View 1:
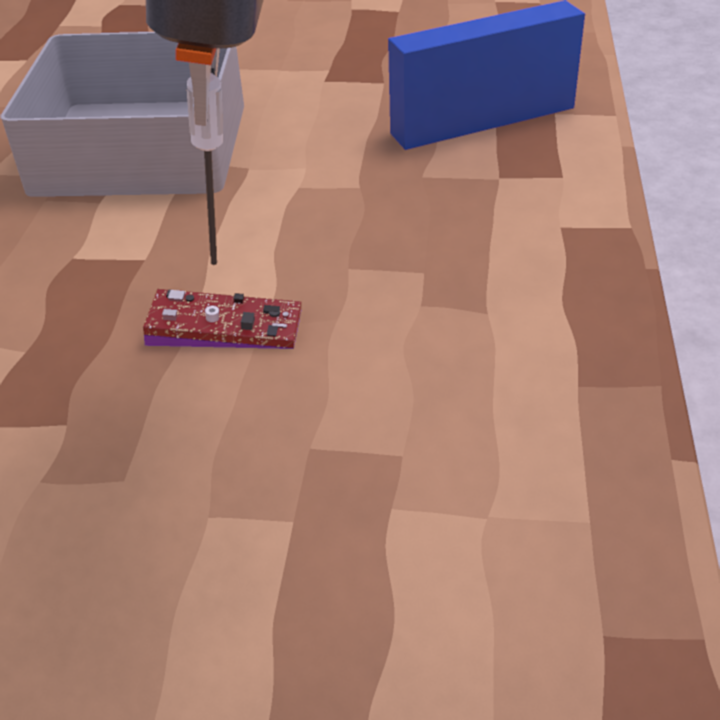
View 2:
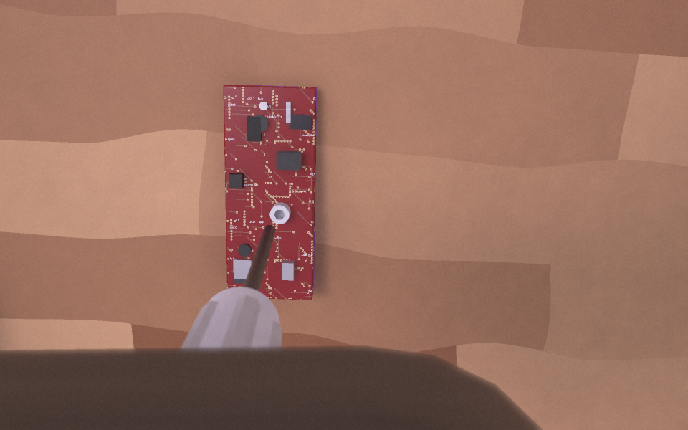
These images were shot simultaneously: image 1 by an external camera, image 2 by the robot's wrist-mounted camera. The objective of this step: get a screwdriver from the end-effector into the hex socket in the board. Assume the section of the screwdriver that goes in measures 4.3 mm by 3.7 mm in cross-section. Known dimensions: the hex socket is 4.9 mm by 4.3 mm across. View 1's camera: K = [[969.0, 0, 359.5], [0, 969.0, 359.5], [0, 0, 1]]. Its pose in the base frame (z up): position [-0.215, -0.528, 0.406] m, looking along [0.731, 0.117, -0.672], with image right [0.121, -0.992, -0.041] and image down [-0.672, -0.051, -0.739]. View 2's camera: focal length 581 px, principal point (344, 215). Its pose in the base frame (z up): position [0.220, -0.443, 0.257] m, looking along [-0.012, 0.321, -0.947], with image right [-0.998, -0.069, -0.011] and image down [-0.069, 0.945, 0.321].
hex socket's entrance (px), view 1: (212, 310)
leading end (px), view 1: (214, 263)
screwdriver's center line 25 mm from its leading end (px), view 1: (212, 231)
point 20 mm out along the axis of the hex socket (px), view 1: (210, 285)
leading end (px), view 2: (269, 229)
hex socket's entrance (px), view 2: (279, 214)
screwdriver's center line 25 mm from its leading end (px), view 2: (264, 247)
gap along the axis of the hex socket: 38.3 mm
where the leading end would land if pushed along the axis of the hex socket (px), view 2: (281, 206)
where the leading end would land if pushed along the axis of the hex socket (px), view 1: (217, 311)

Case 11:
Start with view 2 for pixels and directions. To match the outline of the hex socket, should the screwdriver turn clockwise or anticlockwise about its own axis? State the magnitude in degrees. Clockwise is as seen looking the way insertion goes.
3° clockwise

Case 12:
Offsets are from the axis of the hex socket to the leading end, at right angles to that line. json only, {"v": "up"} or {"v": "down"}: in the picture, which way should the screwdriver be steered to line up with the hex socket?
{"v": "down"}

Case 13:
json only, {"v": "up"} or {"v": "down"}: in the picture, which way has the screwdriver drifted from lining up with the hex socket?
{"v": "up"}

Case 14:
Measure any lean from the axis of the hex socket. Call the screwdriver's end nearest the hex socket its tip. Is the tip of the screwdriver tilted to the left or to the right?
The tip is tilted to the left.

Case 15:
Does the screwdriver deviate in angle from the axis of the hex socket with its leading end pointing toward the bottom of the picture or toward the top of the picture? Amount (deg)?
1° down

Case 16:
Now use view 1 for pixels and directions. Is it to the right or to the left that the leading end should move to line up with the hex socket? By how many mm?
3.2 mm left

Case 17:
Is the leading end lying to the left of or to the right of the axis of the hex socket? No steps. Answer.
right
